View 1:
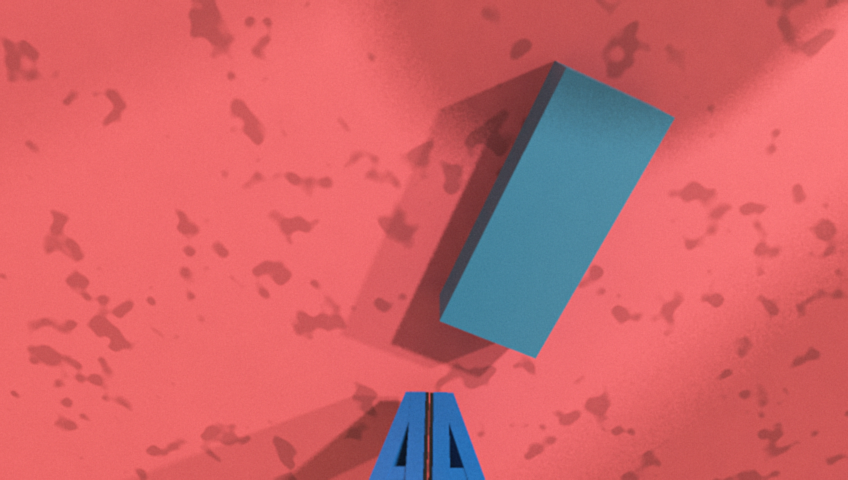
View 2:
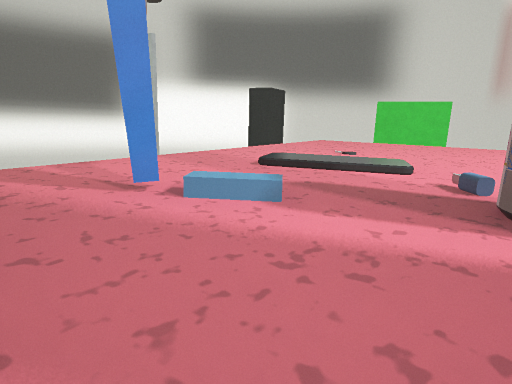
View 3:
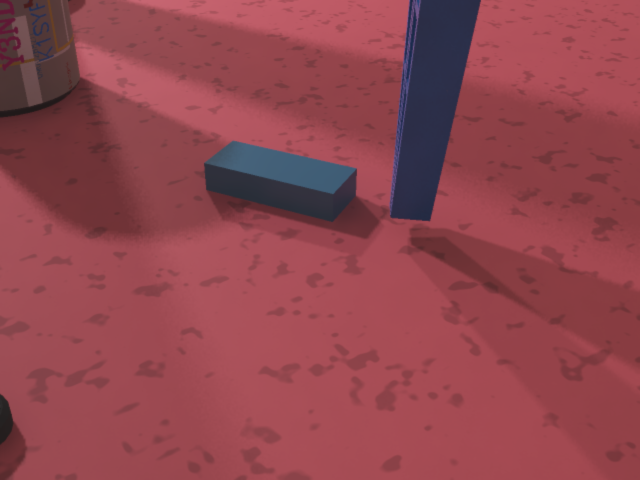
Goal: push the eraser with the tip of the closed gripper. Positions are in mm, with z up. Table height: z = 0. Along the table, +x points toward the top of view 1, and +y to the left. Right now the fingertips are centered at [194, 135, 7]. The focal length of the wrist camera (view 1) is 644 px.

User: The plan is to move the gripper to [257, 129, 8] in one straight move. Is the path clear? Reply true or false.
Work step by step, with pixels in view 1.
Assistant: Path of the gripper's tip: [429, 417] to [462, 162]
Height above the table: 7 mm to 8 mm
After 19 mm, a finger hits the eraser at [469, 332].
Answer: false
